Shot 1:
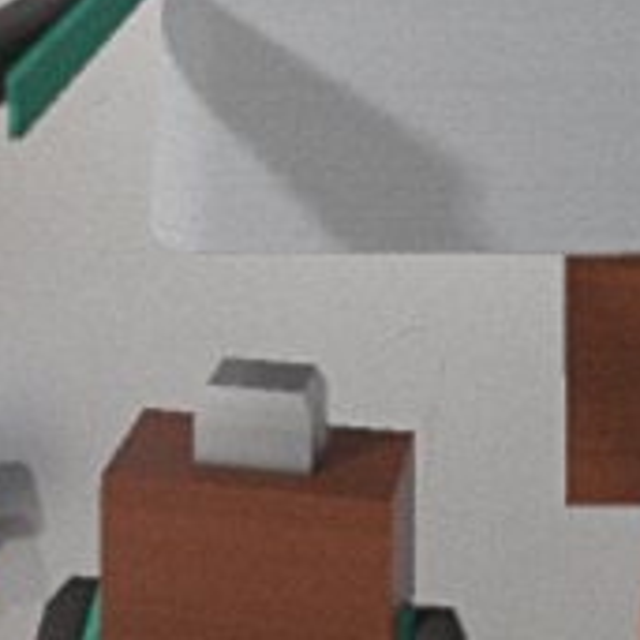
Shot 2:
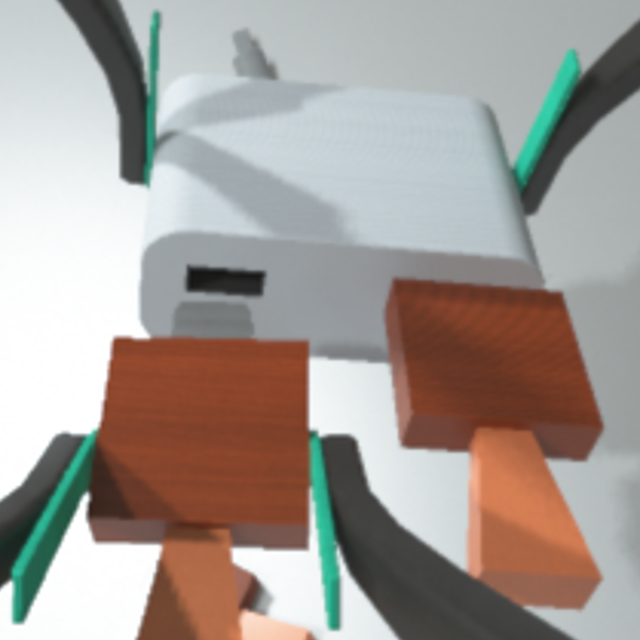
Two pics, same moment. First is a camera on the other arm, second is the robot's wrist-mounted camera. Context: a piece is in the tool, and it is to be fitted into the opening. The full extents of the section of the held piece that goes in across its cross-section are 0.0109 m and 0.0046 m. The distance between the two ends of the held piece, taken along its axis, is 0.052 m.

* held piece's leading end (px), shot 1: (262, 374)
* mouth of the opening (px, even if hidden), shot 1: (302, 206)
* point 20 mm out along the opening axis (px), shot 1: (295, 430)
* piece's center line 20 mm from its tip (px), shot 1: (260, 597)
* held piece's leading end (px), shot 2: (214, 309)
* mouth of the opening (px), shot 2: (225, 281)
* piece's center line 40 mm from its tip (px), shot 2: (193, 615)
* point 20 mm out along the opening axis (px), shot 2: (219, 390)
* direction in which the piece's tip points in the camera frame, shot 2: [0.04, -0.71, 0.71]
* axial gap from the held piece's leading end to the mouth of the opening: 11.6 mm
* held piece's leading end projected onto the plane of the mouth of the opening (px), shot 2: (217, 249)
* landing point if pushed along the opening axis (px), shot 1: (267, 238)
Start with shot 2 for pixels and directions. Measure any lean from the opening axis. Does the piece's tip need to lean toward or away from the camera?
It needs to lean away from the camera.
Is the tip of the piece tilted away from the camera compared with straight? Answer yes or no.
no
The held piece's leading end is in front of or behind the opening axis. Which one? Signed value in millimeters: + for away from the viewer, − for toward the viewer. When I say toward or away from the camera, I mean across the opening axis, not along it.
-7.2
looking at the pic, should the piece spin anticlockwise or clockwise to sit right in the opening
clockwise
